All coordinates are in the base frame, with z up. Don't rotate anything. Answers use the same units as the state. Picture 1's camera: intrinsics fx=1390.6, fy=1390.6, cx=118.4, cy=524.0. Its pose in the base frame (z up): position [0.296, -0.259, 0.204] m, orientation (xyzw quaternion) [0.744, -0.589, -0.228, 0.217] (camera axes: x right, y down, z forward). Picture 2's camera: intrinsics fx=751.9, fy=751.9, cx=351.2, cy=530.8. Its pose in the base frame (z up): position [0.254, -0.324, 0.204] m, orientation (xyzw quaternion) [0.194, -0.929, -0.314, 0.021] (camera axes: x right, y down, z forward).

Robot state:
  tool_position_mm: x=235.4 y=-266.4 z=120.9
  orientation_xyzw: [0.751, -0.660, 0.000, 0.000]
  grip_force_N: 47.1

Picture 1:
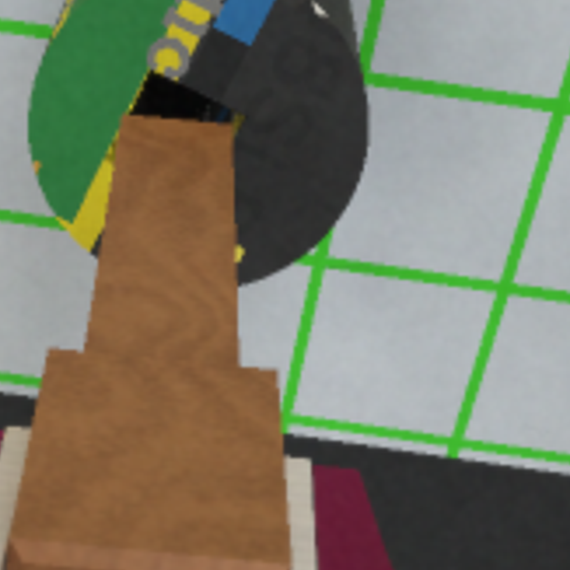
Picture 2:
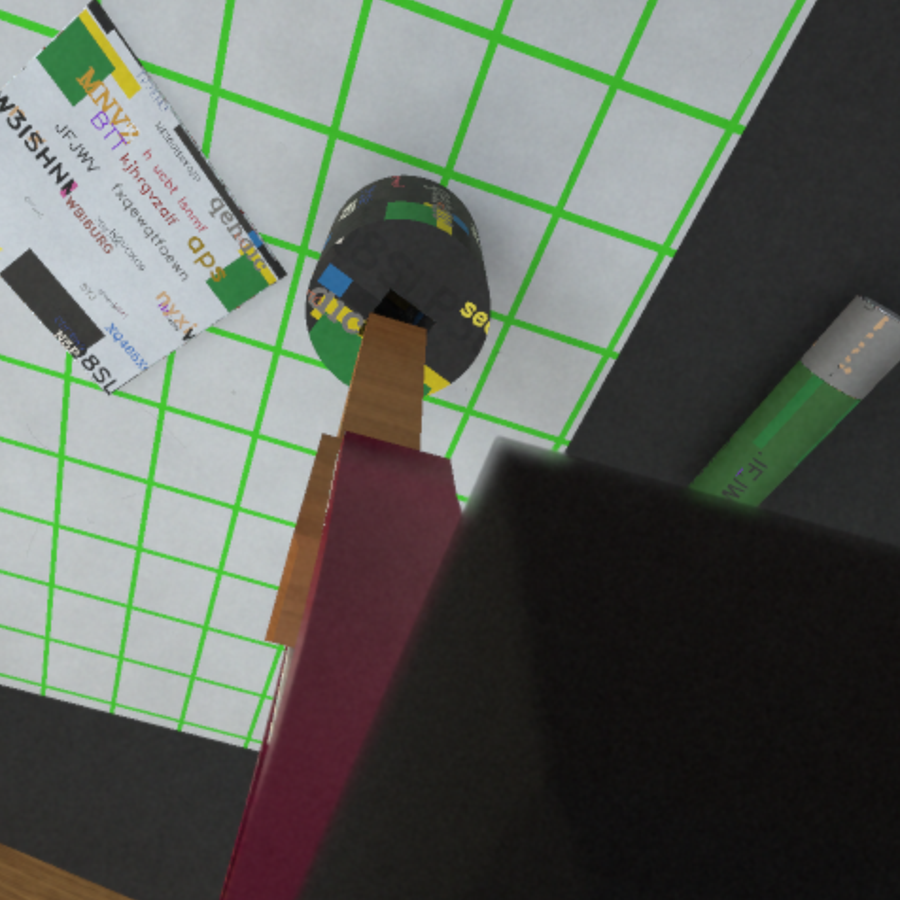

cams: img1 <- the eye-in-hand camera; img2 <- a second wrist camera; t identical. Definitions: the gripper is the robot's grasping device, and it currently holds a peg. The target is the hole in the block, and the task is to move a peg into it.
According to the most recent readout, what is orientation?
[0.751, -0.660, 0.000, 0.000]

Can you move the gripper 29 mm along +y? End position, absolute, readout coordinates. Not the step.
x=235.4 y=-237.4 z=120.9
